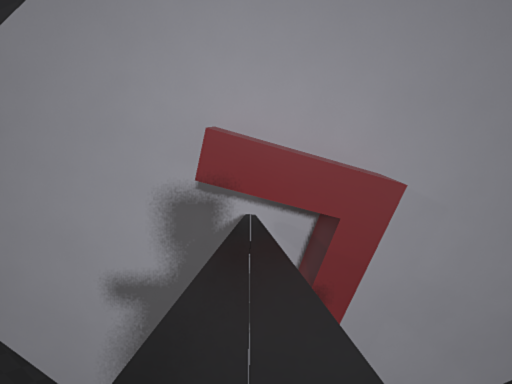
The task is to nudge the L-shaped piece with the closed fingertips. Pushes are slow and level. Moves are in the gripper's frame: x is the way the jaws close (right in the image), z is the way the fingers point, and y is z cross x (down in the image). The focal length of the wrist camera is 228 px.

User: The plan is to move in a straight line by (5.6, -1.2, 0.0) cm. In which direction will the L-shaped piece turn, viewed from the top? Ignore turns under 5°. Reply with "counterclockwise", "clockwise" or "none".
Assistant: clockwise
